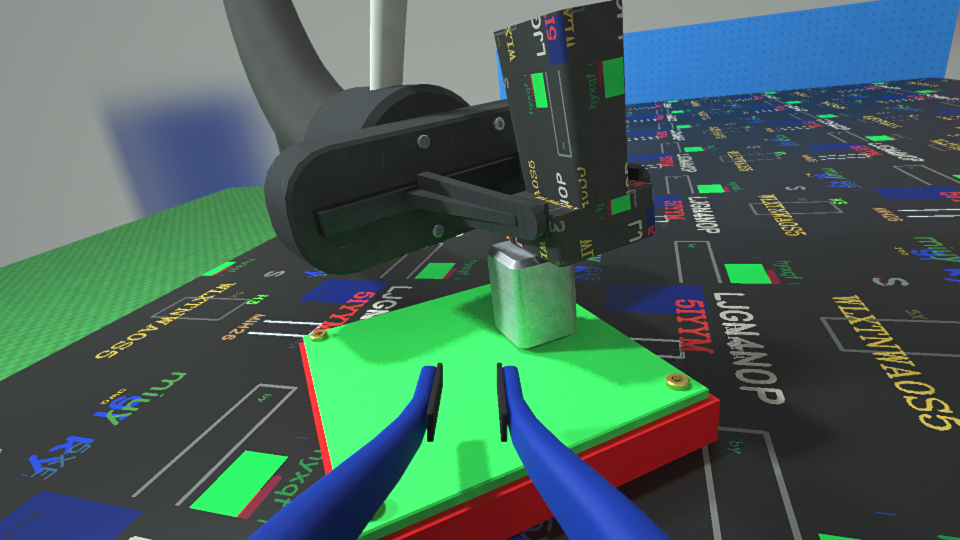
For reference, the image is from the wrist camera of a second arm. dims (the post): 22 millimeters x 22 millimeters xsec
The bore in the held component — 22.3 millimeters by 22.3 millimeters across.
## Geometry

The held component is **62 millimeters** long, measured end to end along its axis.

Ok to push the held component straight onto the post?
No. Tilt the held component's top 4 degrees right, pivoting on its lower end. Shift the held component 15.8 mm left. Then push it straight on.
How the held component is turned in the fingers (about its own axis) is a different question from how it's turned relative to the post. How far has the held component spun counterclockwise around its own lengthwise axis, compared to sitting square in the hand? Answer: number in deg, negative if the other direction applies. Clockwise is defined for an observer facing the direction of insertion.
-15
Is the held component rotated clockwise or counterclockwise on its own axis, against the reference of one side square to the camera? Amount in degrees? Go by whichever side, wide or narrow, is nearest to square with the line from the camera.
counterclockwise, 30 degrees
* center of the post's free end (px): (528, 246)
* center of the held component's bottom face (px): (579, 237)
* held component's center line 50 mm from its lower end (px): (557, 65)
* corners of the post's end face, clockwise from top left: (490, 245), (539, 232), (568, 247), (516, 261)
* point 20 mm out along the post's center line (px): (523, 183)
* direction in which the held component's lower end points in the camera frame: [0.19, 0.91, 0.37]
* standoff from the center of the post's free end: 1.8 mm
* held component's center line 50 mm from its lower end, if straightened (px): (571, 63)
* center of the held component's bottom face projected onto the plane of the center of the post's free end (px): (579, 243)
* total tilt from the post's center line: 4 degrees
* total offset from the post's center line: 15.8 mm
